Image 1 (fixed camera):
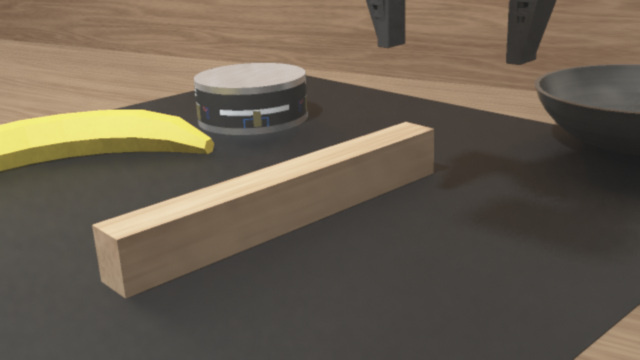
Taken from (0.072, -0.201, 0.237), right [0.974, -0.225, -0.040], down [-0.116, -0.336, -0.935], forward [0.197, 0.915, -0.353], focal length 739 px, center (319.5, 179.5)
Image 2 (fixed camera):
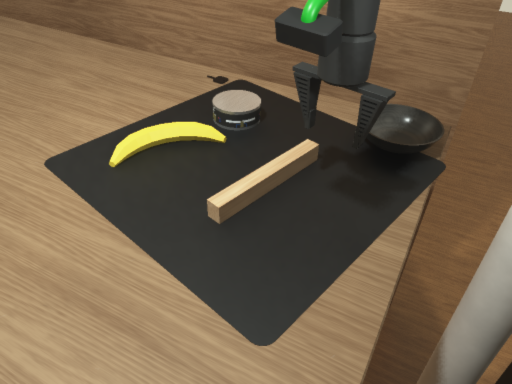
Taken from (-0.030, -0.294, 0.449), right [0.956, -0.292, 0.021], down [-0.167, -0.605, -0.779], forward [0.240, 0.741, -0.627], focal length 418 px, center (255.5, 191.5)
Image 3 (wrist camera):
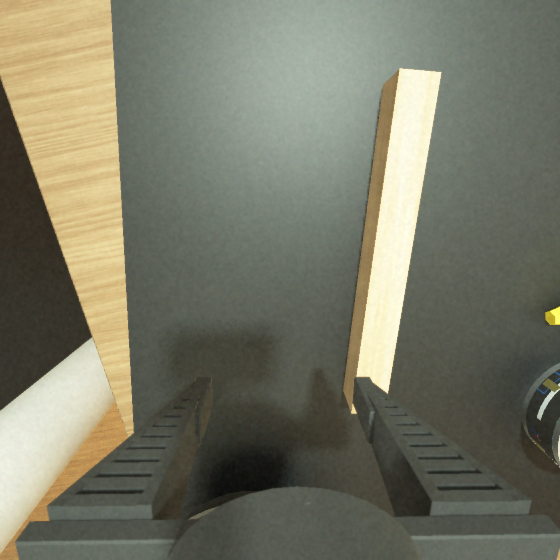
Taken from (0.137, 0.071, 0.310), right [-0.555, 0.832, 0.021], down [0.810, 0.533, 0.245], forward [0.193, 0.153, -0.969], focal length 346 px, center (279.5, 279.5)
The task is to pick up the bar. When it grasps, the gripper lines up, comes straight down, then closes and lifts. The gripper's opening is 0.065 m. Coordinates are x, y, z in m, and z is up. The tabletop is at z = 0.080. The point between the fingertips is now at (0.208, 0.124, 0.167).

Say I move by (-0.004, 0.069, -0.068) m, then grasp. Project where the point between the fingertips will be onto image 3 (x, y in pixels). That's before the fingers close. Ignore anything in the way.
(366, 380)

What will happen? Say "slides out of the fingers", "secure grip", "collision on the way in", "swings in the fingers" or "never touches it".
secure grip
